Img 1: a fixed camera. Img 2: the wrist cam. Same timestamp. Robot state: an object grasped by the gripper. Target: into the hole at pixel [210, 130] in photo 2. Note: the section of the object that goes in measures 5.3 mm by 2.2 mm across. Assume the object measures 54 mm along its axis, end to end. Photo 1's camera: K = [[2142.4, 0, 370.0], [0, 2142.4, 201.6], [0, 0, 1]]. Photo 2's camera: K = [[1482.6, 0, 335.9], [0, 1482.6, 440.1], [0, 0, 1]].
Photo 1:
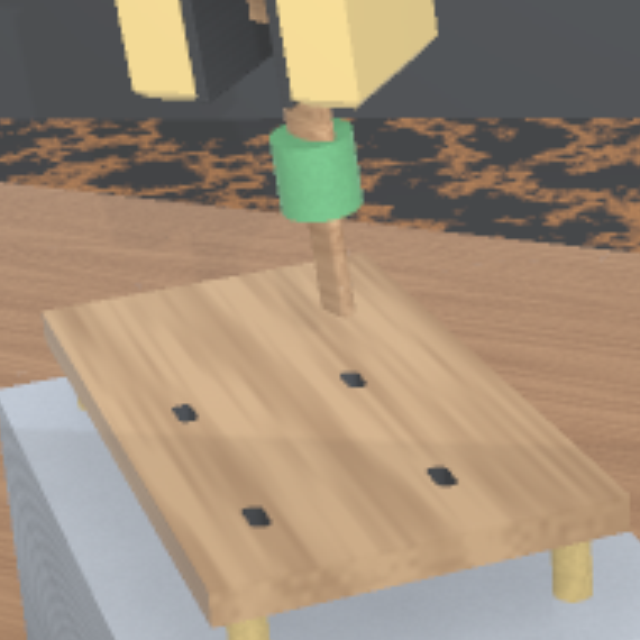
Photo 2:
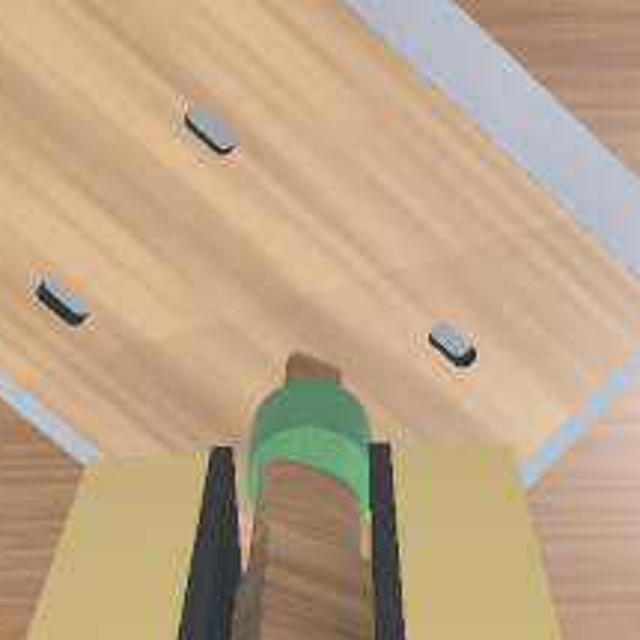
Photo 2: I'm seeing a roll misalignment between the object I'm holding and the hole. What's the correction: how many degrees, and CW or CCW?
19° CW
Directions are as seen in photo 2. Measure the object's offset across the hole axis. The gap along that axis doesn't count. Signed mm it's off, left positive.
-10.3 mm
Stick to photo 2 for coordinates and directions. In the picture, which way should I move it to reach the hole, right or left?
left
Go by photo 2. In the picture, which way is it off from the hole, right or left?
right
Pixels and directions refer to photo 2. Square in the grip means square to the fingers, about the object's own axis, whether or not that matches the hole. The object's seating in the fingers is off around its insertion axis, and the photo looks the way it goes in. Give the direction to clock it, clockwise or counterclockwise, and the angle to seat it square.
counterclockwise, 25°
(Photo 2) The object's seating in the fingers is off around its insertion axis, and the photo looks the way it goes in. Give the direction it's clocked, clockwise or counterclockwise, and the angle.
clockwise, 25°
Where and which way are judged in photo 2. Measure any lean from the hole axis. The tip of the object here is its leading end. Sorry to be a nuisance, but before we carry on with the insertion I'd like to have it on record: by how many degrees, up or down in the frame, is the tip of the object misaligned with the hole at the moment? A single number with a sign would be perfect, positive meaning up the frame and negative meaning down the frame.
+7°
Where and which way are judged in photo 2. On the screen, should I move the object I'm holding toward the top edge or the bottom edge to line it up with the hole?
top
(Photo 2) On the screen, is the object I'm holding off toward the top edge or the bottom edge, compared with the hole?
bottom
